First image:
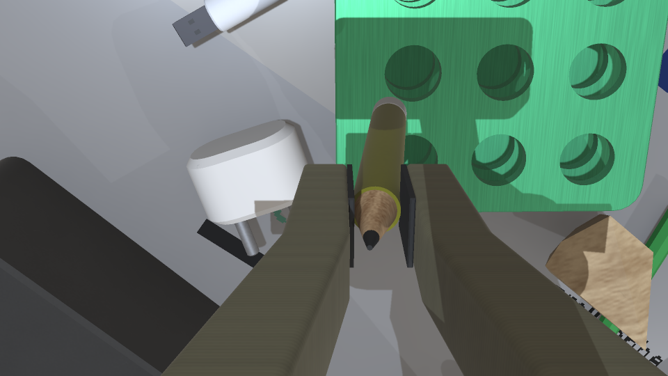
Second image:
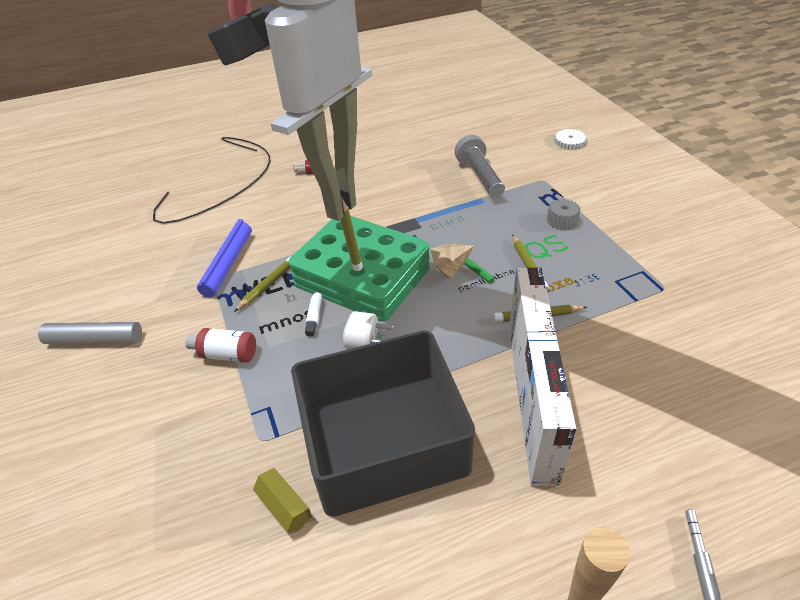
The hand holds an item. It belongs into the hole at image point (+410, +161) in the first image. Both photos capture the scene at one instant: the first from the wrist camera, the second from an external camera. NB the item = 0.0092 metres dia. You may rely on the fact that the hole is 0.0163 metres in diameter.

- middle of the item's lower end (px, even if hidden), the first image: [389, 112]
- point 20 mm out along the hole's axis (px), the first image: [417, 184]
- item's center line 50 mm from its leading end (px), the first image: [381, 171]
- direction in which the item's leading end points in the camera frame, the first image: [0.11, -0.34, 0.93]
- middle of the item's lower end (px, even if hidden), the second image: [357, 268]
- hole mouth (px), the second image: [380, 279]
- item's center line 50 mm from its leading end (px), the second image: [347, 227]
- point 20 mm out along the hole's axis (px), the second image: [378, 263]
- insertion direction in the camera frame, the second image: [0.05, 0.71, 0.70]
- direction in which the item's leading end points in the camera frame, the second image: [0.12, 0.64, 0.76]
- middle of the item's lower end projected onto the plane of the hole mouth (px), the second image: [359, 278]
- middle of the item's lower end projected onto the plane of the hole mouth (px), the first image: [386, 101]
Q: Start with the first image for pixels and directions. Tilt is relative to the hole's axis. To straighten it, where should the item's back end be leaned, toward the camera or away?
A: It should be leaned away from the camera.
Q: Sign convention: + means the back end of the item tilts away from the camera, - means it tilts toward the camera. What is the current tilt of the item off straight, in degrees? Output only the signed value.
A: -2
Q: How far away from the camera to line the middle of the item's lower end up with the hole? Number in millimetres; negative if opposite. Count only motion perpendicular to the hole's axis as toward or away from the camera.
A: 19.7
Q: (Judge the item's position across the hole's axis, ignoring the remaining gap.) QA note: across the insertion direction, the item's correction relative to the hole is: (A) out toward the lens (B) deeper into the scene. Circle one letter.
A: B
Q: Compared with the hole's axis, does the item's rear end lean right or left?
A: left
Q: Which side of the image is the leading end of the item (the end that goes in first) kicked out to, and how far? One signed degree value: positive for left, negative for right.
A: -6°
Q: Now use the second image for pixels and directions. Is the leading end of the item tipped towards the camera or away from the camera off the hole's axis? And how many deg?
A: away, 4 degrees
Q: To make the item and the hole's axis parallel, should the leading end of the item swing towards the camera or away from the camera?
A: towards
